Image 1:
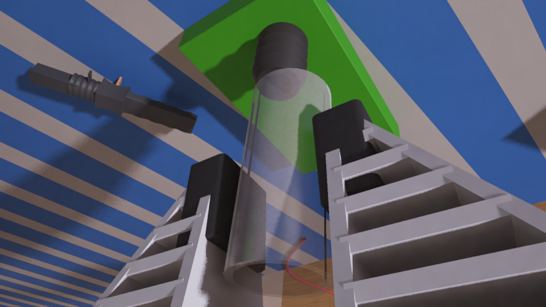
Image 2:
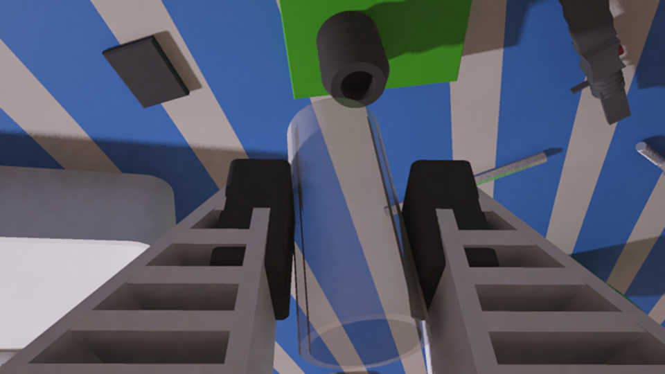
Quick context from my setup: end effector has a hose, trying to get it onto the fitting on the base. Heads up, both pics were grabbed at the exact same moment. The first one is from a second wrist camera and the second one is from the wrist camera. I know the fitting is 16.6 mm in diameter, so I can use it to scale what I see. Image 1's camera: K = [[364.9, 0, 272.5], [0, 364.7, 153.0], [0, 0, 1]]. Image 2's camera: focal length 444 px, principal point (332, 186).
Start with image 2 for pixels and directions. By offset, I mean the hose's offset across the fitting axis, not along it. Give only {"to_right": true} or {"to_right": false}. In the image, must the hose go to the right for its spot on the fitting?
{"to_right": true}
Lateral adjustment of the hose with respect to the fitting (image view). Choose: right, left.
Right
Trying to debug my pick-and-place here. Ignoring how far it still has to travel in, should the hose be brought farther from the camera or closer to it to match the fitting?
Closer
